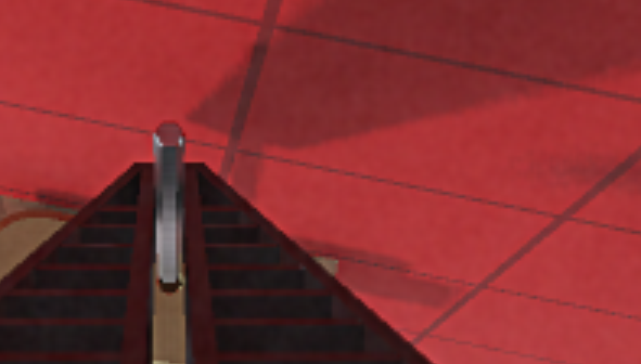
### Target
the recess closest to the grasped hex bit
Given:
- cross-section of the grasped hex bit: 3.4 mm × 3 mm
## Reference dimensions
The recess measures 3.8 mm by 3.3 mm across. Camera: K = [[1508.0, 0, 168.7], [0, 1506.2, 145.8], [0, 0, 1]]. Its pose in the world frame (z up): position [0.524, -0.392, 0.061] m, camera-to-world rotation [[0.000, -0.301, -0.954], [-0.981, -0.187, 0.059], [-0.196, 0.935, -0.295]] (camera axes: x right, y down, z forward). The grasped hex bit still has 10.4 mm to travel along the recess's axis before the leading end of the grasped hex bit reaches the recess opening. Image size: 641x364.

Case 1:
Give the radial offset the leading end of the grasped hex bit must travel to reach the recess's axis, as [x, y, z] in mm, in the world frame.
[0.0, 0.0, -1.0]

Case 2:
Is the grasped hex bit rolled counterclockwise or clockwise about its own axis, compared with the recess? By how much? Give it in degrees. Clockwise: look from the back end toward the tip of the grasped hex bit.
Can't tell exactly from this view: probably between 4° counterclockwise and 39° counterclockwise. I'd look again from closer, or from another side.

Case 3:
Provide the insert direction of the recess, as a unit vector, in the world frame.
[-1.00, 0.00, 0.00]

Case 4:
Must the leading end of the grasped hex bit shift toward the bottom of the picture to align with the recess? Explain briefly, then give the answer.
Tip at [169, 272], recess at [170, 281]
Gap along the axis ≈ 10.4 mm
Pushed straight in, it lands at [169, 287]
Its miss has a component of 6.2 px toward the bottom of the picture
Scale that way ≈ 6.3 px/mm
Offset = 6.2 / 6.3 = 1.0 mm
Final answer: no

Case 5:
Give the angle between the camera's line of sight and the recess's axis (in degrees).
12°

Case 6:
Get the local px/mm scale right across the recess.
6.4

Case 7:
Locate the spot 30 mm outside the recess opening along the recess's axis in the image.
[170, 233]

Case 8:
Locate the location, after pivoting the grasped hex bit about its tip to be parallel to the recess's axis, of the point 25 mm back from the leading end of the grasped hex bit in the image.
[169, 231]
